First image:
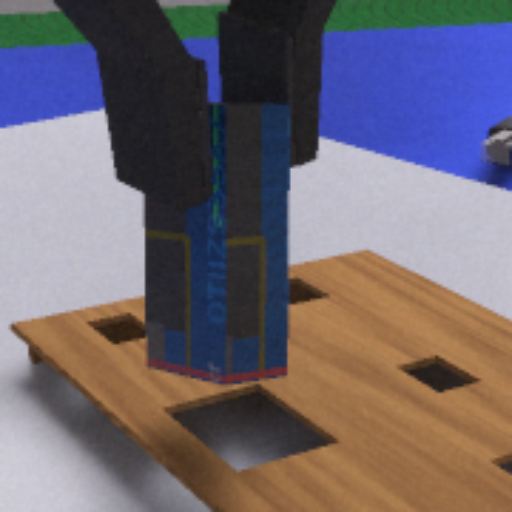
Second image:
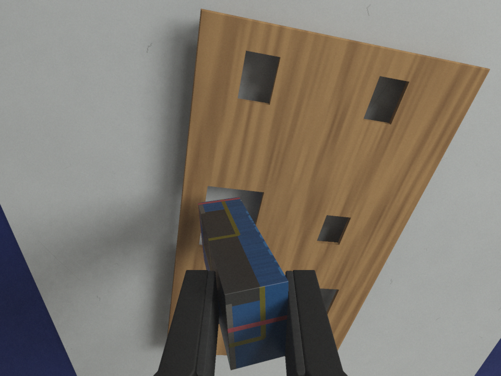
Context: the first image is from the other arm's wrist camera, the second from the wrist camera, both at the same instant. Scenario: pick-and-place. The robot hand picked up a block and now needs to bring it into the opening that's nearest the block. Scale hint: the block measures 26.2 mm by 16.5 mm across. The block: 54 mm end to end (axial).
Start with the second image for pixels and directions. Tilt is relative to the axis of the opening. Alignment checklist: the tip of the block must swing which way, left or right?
right

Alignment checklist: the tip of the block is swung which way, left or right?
left

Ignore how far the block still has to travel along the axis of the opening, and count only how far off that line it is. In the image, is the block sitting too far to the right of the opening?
No

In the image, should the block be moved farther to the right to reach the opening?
Yes

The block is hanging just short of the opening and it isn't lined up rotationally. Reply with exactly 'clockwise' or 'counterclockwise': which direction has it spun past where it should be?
counterclockwise

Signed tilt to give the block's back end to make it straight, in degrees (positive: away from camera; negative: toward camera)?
+9°

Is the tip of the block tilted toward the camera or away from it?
away

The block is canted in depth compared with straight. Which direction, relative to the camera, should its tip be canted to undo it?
Toward the camera

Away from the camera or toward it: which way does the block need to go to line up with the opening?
away

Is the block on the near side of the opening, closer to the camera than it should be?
Yes

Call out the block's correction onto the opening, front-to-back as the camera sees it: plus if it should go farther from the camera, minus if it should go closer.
+5.4 mm
